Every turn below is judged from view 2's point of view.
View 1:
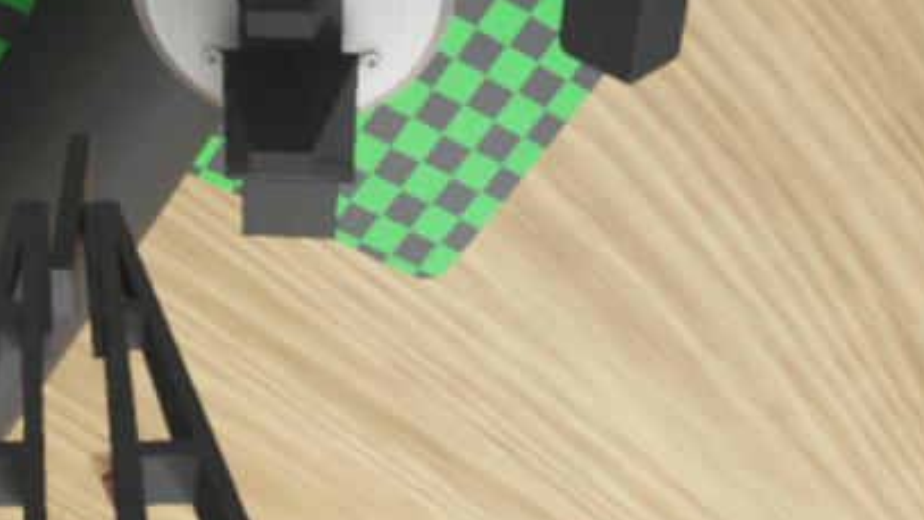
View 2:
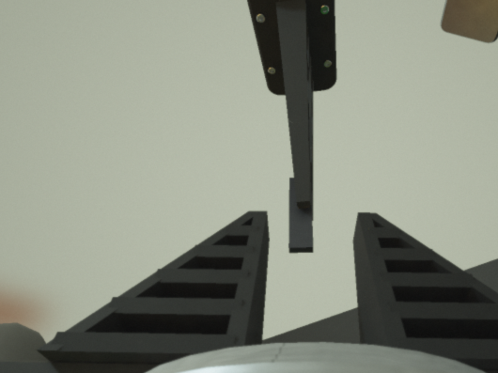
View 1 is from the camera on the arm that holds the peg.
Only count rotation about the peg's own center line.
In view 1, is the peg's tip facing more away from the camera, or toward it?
away
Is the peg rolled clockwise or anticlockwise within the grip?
clockwise
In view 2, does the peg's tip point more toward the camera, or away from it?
toward
